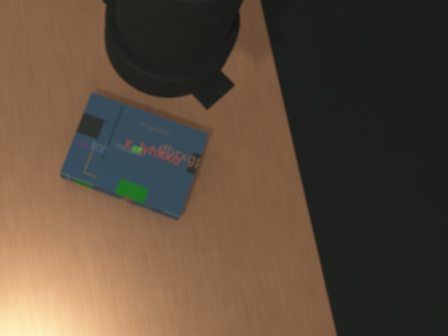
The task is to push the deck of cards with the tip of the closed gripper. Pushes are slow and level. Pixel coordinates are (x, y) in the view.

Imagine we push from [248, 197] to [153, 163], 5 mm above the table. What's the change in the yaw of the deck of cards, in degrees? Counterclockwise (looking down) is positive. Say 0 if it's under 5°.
0
